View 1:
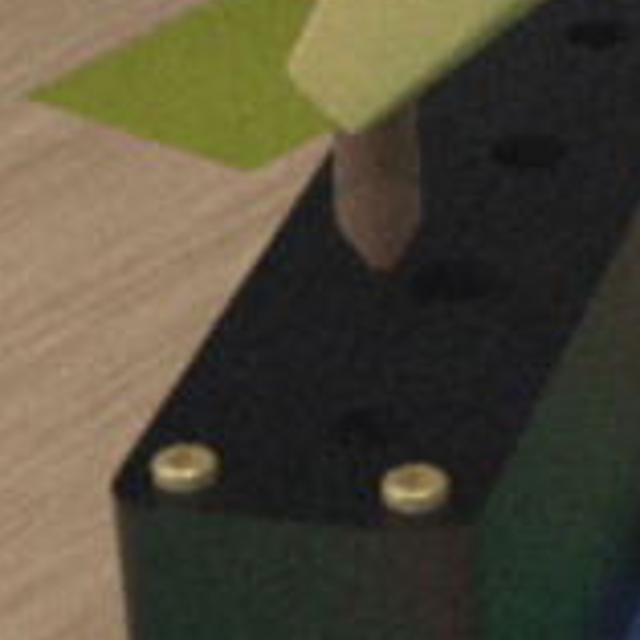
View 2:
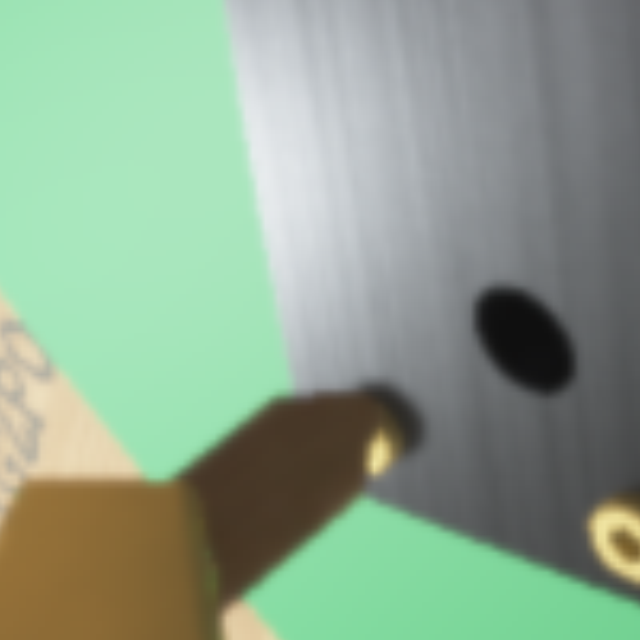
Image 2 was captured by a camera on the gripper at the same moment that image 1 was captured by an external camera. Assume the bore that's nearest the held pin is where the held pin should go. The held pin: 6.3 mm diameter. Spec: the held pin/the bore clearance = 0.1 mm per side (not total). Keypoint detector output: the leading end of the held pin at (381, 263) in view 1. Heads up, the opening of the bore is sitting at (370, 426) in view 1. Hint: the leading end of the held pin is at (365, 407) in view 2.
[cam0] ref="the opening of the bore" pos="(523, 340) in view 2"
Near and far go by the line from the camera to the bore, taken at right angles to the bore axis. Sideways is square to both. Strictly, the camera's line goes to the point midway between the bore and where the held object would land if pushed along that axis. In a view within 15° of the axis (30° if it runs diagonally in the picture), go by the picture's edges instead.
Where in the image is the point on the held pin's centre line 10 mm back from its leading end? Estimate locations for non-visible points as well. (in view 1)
(374, 145)
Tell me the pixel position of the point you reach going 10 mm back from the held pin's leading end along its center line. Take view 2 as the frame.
(223, 523)
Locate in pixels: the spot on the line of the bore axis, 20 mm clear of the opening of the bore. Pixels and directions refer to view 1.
(354, 192)
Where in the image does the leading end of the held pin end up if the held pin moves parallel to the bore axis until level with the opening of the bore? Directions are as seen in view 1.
(390, 404)
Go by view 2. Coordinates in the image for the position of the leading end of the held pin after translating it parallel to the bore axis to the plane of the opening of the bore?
(524, 280)
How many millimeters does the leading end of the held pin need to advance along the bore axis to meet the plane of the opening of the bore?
12 mm
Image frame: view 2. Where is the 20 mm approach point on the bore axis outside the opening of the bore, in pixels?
(257, 555)
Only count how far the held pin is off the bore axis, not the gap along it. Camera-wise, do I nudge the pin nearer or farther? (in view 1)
nearer
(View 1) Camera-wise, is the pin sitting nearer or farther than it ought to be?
farther
